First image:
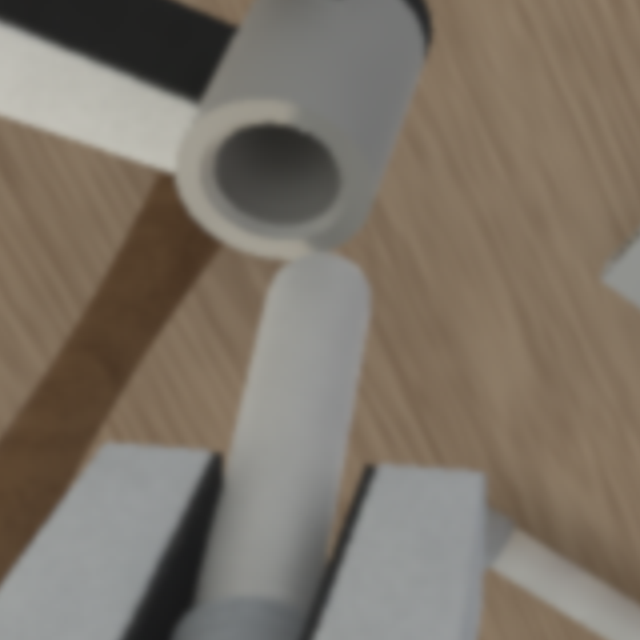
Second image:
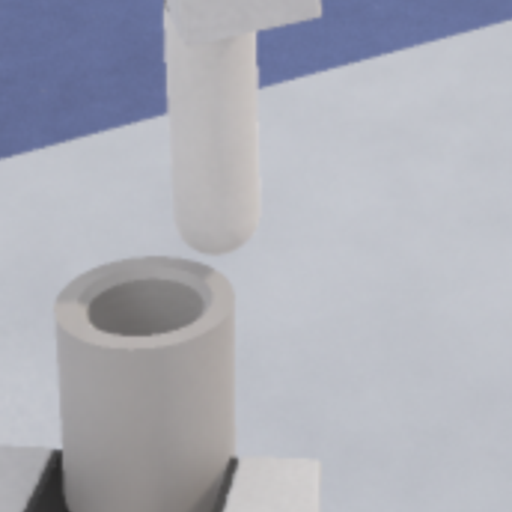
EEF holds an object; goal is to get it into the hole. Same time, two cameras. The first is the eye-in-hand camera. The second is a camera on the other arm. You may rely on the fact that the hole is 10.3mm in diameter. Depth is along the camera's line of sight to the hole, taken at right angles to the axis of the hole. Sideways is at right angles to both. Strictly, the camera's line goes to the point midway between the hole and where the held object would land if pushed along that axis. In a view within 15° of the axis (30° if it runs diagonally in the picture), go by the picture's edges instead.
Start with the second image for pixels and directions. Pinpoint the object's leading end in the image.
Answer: [218, 250]
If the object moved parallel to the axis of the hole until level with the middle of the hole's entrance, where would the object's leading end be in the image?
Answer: [218, 265]
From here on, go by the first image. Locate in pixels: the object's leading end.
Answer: [325, 271]
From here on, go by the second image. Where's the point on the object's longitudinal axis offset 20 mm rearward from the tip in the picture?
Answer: [211, 50]
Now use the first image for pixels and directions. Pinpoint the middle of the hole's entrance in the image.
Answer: [274, 181]
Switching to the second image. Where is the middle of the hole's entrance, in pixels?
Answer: [145, 300]
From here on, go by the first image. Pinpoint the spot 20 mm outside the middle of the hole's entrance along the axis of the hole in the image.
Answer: [201, 348]
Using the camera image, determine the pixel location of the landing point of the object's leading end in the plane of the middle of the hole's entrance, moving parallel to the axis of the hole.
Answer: [330, 259]
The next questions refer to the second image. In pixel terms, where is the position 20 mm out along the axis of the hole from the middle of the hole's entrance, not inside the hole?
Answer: [139, 101]
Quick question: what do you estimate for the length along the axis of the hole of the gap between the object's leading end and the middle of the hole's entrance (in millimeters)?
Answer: 2 mm
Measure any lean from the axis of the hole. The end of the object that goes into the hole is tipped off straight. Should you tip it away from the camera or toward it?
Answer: away
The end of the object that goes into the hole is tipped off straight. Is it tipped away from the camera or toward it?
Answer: toward
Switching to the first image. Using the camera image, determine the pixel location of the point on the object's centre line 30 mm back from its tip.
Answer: [268, 550]
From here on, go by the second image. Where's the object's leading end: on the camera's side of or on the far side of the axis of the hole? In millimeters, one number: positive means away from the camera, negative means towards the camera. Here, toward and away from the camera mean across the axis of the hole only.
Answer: +6
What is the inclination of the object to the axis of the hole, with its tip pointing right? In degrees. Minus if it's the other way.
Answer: +1
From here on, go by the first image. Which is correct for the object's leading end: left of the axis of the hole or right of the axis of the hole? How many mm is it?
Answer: Right, 6 mm
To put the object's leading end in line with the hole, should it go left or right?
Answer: Left
